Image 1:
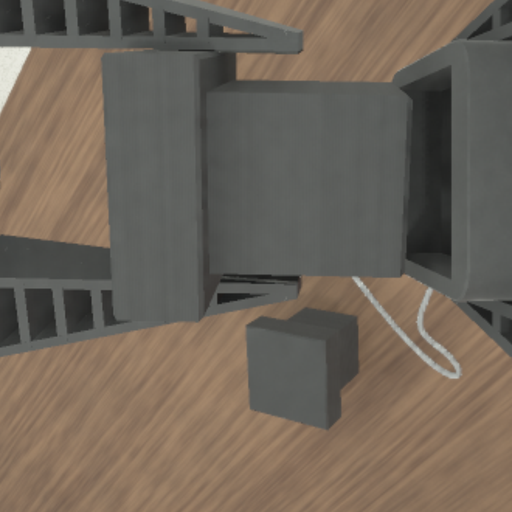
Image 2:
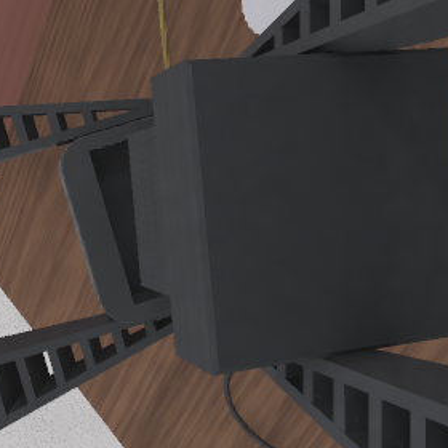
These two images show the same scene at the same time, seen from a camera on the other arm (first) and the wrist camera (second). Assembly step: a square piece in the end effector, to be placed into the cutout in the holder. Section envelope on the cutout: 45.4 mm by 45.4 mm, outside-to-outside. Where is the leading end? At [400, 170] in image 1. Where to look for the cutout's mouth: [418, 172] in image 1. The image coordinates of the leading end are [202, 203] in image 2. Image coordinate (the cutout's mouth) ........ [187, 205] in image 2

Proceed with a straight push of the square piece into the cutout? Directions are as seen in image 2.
No. Swing the square piece's tail end 10° left, pivoting on its leading end. Roll it 11° counterclockwise, as seen from its tail end. Move the square piece 3 mm left. Then push it straight in.

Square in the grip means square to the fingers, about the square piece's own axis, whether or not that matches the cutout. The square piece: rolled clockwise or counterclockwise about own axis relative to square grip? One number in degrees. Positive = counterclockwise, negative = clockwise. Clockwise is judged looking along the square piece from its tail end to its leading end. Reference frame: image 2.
+5
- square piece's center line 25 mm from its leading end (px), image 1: [299, 168]
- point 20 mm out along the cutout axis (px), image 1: [338, 172]
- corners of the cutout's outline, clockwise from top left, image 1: [393, 90], [451, 64], [451, 279], [393, 253]
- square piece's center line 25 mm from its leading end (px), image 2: [244, 203]
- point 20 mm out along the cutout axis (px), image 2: [205, 207]
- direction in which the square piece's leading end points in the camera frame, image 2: [-0.23, 0.01, 0.97]
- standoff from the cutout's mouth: 4 mm
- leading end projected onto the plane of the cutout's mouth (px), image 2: [199, 202]
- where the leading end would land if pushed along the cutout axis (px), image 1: [414, 170]
